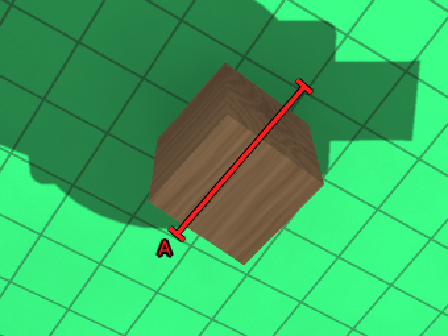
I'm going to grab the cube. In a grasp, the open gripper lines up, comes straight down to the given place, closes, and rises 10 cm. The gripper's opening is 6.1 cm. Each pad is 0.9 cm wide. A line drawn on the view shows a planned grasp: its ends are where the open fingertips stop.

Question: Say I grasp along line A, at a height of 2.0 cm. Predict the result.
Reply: It's held firmly, and lifts cleanly.
